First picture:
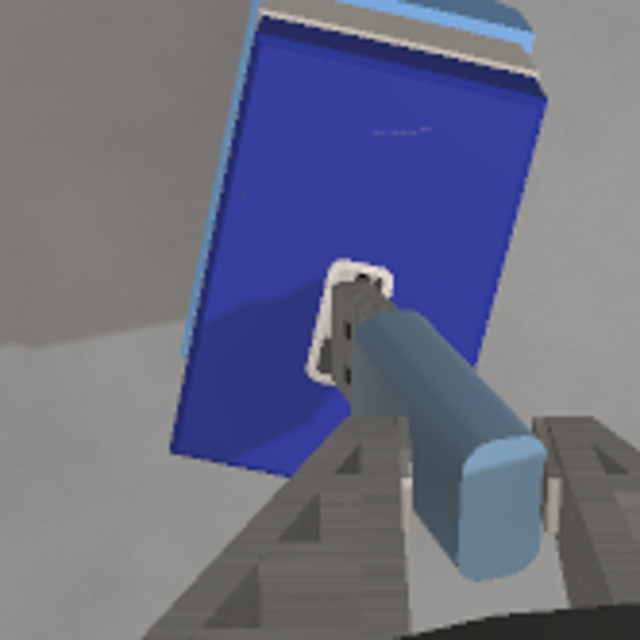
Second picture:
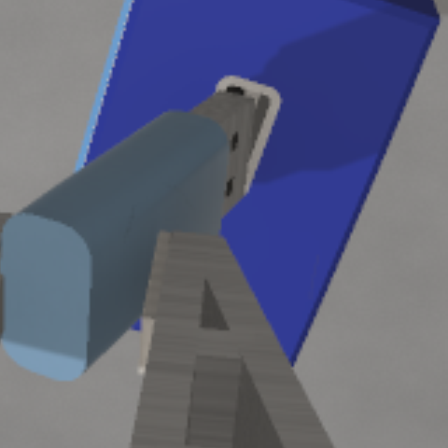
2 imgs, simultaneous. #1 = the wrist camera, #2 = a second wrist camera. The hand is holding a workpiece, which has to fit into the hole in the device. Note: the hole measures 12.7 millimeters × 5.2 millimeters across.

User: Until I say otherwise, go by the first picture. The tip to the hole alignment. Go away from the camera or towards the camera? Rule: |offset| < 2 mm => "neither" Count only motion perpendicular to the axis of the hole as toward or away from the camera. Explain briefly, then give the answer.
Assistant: The first picture: tip at [350, 329], hole at [349, 325]
The second picture: tip at [231, 143], hole at [232, 139]
Let g be the gap along the axis, d the offset away from the first picture's camera, and s the offset to the right in the first picture
s ≈ 0.1 mm
In the first picture it looks 0.5 mm out along the axis: 0.34 g + 0.94 d = 0.5
In the second picture it looks 0.5 mm out along the axis: 0.44 g - 0.9 d - 0.01 s = 0.5
Solving: g = 1.3 mm, d = 0.1 mm
=> neither
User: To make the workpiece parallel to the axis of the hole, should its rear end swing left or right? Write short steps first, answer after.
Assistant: Tip at [350, 329]
30 mm back along its center line: [454, 453]
If it were straight, that would be at [348, 438]
The difference has a component of 106.9 px right
At about 10.57 px/mm, that's 106.9 / 10.57 = 10.1 mm
Its rear end leans asin(10.1 / 30) = 20° that way, so its tip points left
=> Left
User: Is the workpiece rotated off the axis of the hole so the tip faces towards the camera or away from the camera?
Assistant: Towards
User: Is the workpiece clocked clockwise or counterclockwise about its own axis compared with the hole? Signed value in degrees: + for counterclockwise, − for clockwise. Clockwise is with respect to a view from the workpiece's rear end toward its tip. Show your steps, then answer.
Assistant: Across its tip, its midline runs from [331, 332] to [369, 327]
Matched to the hole, that would run from [331, 328] to [368, 331]
So it's rolled about 13° counterclockwise
=> 13
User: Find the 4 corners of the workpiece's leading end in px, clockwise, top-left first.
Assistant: [331, 282], [370, 277], [368, 375], [330, 380]
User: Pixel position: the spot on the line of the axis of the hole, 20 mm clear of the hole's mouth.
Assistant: [348, 392]
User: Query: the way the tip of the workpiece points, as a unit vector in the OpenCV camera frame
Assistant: [-0.34, -0.44, 0.83]
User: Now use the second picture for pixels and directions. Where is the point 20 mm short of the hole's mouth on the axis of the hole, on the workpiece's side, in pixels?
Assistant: [224, 228]
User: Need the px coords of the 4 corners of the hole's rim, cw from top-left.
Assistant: [228, 83], [272, 97], [237, 192], [194, 179]
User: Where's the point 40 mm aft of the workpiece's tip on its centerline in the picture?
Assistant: [50, 294]
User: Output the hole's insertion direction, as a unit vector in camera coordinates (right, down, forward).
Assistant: [0.04, -0.39, 0.92]
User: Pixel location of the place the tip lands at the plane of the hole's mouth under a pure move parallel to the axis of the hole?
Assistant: [232, 138]
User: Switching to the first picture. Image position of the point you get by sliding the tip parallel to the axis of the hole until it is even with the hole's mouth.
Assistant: [350, 325]
